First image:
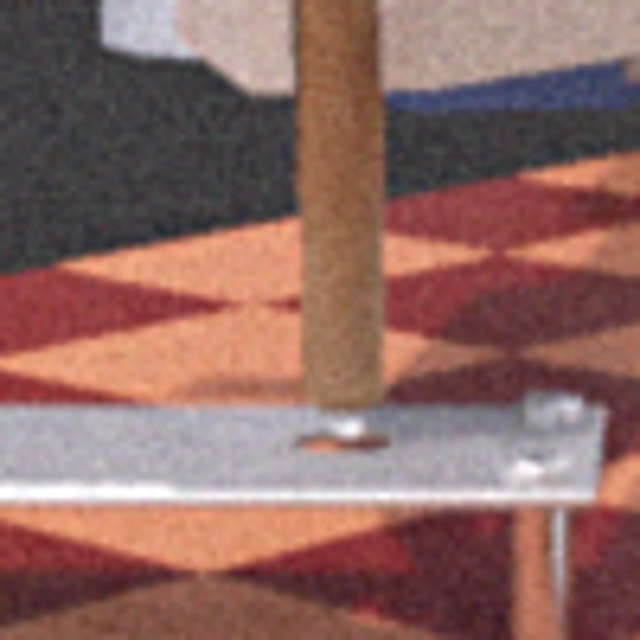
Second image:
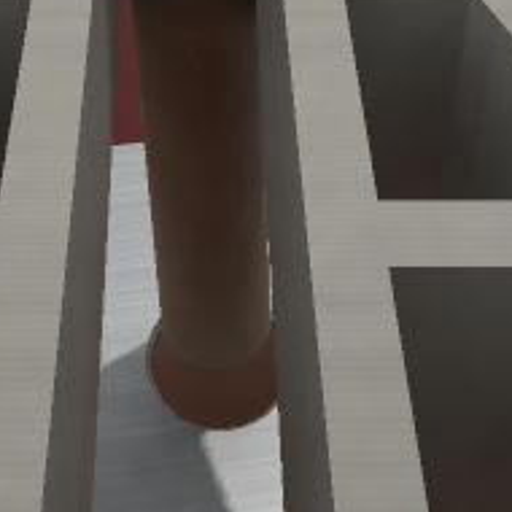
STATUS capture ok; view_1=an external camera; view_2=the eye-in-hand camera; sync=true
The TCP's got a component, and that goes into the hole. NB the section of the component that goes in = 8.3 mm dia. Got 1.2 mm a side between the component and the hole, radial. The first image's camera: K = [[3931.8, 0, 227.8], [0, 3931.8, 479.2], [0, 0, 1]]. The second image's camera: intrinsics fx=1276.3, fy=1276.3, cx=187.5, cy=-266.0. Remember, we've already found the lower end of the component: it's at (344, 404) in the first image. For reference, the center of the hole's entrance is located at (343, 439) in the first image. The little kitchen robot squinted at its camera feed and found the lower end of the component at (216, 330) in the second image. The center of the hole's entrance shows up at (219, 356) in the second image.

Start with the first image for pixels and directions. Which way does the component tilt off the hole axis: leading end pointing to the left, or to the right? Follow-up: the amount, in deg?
0 degrees

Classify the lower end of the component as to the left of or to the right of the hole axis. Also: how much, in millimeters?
0.2 mm right

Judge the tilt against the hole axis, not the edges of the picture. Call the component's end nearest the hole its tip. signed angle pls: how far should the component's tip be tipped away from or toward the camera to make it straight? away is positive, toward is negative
-6°
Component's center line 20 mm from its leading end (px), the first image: (341, 211)
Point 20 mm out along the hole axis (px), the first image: (339, 242)
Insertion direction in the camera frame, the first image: [0.03, 0.97, 0.24]
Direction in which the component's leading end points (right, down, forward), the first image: [0.02, 0.94, 0.34]
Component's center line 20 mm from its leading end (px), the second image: (204, 136)
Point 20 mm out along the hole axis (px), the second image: (216, 192)
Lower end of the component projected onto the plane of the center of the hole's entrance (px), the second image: (217, 356)
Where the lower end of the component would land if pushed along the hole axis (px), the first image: (344, 439)
